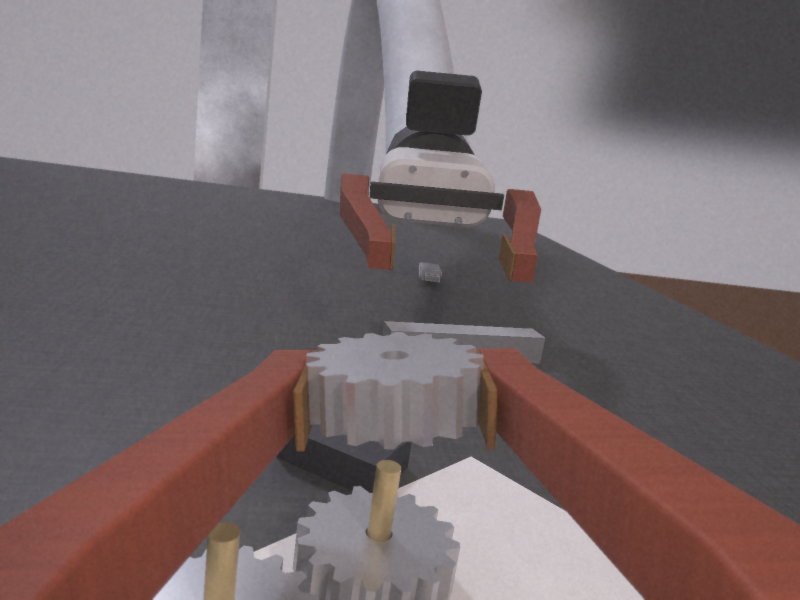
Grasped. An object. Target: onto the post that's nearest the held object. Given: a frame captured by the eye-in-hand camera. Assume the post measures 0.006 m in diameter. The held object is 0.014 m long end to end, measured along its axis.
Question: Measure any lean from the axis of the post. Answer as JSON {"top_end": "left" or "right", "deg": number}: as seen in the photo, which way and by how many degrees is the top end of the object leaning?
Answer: {"top_end": "left", "deg": 8}
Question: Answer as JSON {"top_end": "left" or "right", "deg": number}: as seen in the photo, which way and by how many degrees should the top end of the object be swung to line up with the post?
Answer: {"top_end": "right", "deg": 8}
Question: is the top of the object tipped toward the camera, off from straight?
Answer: no
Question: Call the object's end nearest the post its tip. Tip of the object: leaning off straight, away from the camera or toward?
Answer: Toward
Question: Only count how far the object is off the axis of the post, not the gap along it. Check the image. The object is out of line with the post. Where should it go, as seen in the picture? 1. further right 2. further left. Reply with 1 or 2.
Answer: 1
